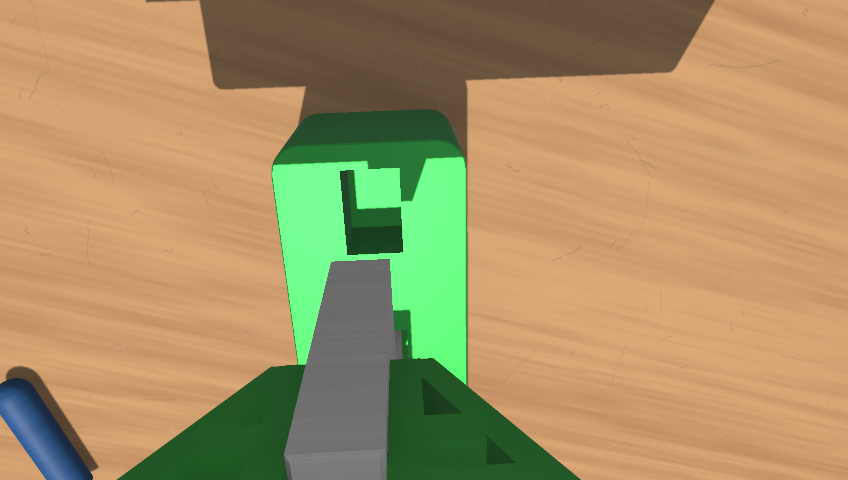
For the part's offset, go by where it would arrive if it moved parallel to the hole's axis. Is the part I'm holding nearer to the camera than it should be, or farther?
It's farther than it should be.

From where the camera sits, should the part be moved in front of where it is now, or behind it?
in front

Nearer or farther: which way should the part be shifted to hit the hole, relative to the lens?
Nearer
